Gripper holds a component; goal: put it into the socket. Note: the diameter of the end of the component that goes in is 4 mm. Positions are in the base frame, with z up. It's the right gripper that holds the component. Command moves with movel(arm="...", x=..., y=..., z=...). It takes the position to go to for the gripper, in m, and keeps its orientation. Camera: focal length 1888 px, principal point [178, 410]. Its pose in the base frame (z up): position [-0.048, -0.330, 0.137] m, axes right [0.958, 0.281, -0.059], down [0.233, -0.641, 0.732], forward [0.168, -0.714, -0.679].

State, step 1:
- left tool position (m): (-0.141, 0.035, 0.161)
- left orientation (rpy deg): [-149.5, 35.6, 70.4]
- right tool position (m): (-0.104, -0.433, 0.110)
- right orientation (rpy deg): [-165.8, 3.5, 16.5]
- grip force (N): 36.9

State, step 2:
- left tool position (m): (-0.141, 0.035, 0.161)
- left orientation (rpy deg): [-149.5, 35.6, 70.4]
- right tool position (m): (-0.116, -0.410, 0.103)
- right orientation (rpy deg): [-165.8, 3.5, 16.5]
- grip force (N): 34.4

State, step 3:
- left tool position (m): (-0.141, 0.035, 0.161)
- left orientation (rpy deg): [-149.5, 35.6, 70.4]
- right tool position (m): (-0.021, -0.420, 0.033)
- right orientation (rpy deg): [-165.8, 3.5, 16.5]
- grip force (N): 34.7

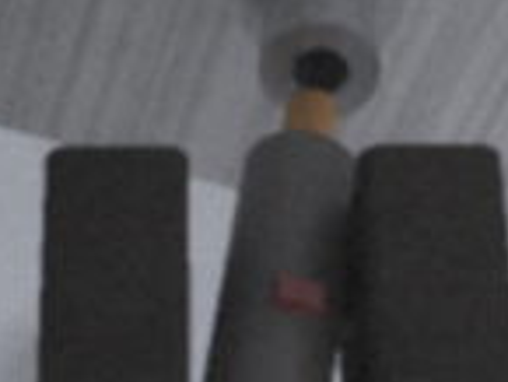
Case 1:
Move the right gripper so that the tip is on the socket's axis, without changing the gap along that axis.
movel(arm="right", x=-0.021, y=-0.417, z=0.033)
